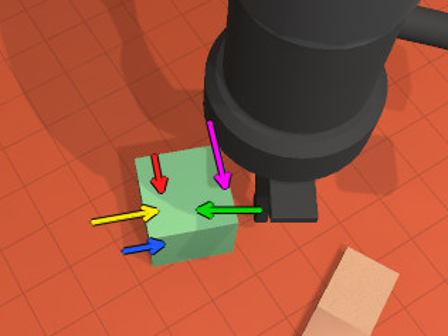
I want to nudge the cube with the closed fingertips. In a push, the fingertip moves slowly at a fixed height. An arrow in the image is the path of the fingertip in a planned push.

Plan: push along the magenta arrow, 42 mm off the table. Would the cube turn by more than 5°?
Yes
